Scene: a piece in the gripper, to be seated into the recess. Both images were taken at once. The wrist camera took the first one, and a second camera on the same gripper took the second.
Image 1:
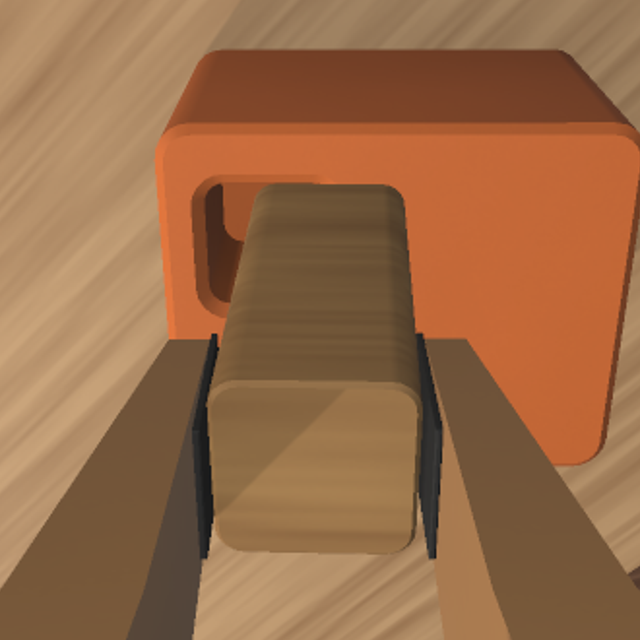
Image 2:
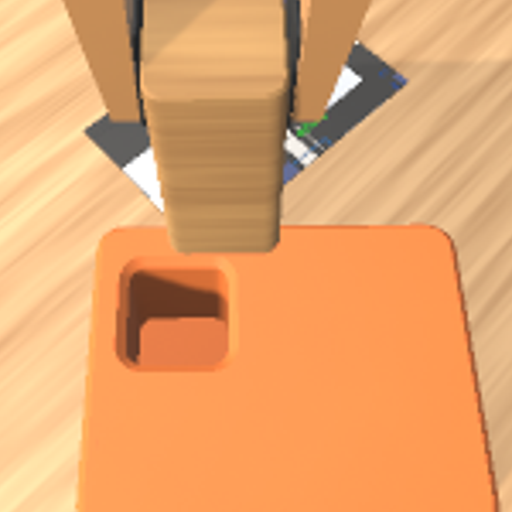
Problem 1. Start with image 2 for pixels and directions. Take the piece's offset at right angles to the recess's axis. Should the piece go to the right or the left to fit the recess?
It should go to the left.
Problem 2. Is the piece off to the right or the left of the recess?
It's off to the right.
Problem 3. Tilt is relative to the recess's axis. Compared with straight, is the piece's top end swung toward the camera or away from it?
The top end is swung toward the camera.
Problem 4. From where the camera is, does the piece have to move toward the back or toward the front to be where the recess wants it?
front
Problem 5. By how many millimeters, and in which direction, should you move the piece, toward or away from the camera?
9.1 mm toward the camera
